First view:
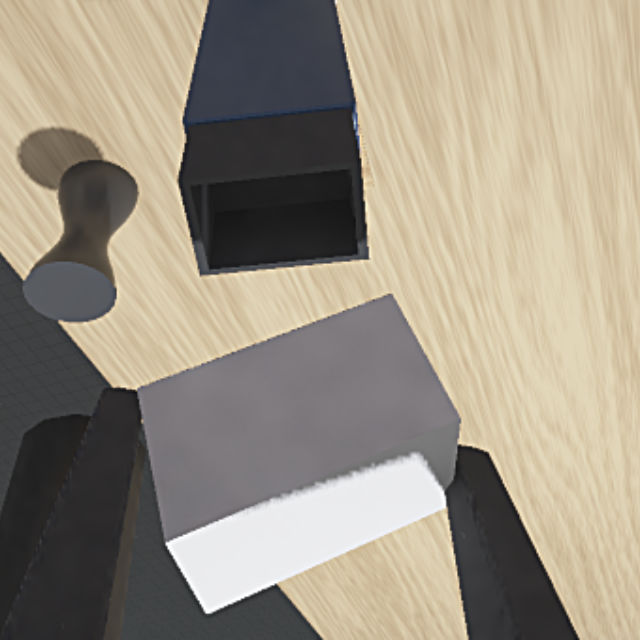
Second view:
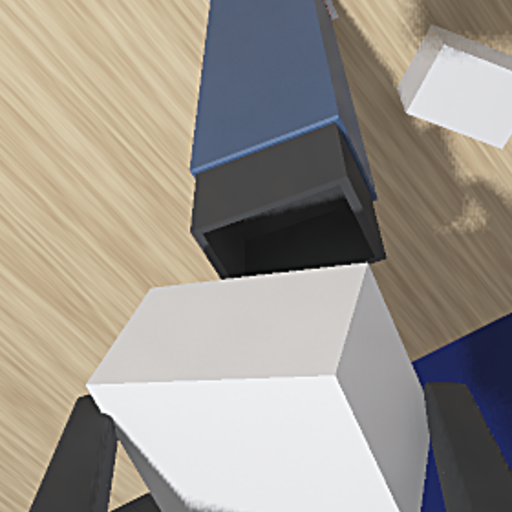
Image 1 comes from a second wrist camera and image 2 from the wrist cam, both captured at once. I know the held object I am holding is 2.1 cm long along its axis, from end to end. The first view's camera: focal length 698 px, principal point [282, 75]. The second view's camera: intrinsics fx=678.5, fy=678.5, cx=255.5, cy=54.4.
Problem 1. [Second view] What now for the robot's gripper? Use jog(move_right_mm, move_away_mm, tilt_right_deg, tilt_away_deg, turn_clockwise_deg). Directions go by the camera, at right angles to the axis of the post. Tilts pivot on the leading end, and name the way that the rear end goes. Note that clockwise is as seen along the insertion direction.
jog(2.0, 7.9, 20, 4, 1)
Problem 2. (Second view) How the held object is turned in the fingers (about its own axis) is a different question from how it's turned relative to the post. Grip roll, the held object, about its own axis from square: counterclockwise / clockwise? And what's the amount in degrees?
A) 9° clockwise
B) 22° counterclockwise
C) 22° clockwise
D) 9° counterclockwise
B
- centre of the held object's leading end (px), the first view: [279, 386]
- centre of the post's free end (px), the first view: [276, 221]
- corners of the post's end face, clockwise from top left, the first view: [177, 180], [361, 161], [369, 259], [199, 276]
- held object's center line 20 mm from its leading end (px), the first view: [324, 513]
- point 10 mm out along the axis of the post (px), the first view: [277, 256]
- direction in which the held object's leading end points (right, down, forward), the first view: [-0.32, -0.57, 0.76]
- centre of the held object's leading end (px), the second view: [285, 346]
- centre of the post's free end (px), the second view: [289, 245]
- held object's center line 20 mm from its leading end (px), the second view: [244, 454]
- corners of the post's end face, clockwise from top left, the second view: [189, 231], [347, 176], [386, 258], [238, 307]
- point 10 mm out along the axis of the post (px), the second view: [292, 281]
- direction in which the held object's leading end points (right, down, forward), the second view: [0.33, -0.40, 0.85]
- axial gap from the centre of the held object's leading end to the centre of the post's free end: 32 mm
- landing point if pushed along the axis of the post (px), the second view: [278, 217]
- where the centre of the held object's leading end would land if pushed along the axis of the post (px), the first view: [277, 252]
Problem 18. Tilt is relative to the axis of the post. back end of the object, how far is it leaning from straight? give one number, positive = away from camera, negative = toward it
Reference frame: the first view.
+9°
